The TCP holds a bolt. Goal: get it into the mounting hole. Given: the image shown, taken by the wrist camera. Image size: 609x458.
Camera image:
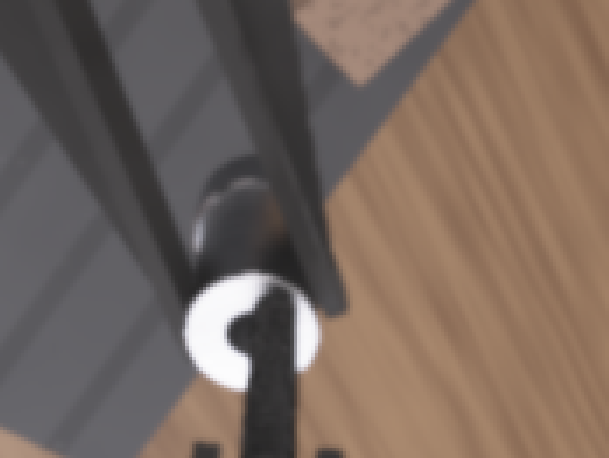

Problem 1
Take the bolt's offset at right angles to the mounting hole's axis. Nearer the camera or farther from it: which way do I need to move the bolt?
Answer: Farther from it.

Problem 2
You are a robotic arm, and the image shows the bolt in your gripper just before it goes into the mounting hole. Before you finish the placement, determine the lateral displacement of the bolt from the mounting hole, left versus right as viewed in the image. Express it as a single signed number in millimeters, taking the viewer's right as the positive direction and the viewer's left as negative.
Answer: +3.5 mm

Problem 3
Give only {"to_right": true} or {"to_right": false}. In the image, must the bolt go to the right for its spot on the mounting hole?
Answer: {"to_right": false}
